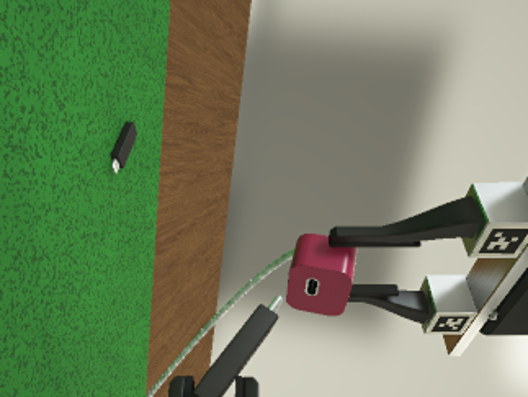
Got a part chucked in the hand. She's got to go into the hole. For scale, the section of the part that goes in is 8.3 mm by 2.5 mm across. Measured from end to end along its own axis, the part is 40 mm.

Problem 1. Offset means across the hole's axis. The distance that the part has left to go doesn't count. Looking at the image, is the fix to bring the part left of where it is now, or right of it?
The fix is to bring it right.
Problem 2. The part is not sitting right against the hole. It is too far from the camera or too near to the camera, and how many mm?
Too near to the camera, by 21 mm.
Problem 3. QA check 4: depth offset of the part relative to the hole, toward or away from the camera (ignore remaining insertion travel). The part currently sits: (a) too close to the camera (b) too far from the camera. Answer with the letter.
a
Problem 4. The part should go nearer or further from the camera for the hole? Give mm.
Further, 21 mm.
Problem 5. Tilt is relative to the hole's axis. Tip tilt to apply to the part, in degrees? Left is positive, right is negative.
+19°
